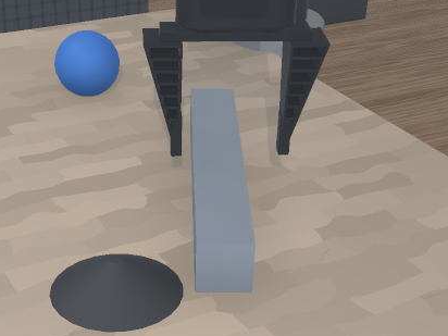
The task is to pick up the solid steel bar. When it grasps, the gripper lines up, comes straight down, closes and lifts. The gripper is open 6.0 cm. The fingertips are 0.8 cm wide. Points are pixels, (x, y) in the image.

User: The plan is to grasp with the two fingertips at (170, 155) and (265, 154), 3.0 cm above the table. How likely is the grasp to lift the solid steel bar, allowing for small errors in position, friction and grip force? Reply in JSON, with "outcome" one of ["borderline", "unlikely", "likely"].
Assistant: {"outcome": "borderline"}
